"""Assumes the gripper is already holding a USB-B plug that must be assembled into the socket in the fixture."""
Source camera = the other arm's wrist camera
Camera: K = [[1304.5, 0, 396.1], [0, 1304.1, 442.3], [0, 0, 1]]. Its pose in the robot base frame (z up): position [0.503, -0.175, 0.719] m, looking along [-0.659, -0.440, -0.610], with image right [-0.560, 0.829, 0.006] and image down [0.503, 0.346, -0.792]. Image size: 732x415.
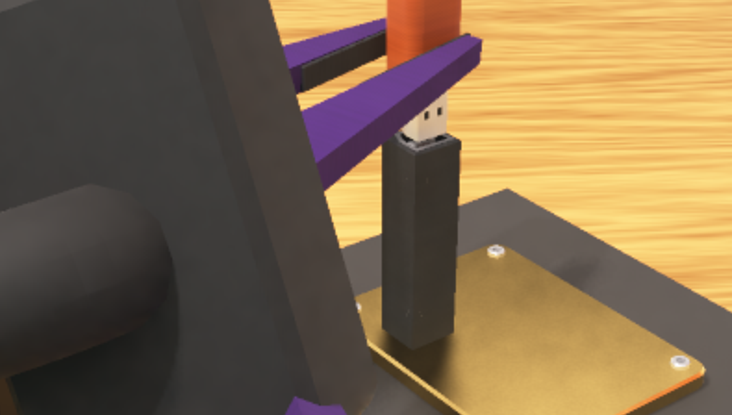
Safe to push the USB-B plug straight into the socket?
Yes. It's lined up and straight, so push it straight in.

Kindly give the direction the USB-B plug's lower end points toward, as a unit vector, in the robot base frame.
[0.00, 0.00, -1.00]

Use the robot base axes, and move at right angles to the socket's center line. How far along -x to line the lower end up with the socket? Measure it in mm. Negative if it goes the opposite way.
-0.1

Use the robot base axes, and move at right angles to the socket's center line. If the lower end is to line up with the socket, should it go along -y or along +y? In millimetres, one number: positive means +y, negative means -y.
0.0

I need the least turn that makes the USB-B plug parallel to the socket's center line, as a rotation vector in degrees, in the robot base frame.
[0, 0, 0]

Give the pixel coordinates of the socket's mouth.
(421, 137)

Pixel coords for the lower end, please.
(421, 132)

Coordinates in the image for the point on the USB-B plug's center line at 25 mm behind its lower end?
(423, 19)

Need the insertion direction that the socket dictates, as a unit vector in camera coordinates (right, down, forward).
[-0.01, 0.79, 0.61]

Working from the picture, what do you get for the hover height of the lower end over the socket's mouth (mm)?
1.0 mm

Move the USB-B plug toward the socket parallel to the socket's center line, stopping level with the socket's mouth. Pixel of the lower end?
(421, 137)

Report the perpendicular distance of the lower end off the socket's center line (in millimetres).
0.1 mm
